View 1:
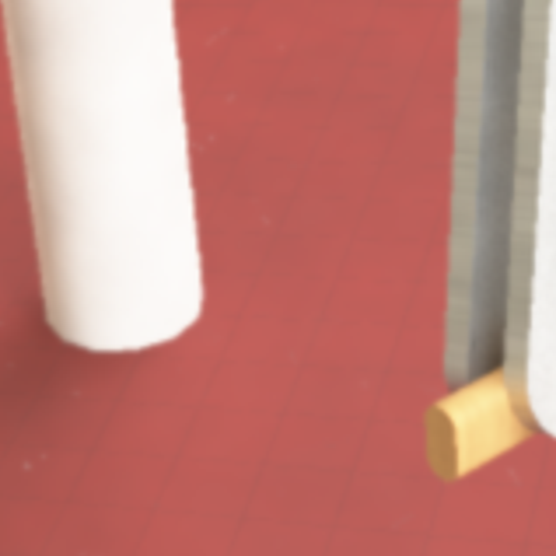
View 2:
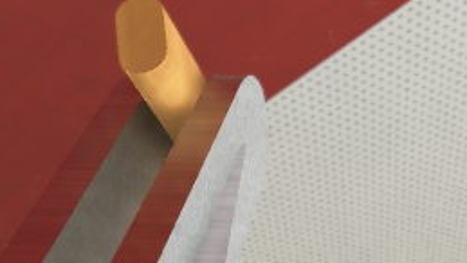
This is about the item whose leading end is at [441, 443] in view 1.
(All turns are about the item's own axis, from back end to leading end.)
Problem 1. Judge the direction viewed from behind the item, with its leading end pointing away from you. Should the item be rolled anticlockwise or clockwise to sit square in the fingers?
Clockwise
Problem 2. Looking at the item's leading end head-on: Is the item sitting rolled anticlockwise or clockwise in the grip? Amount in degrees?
Clockwise, 16 degrees
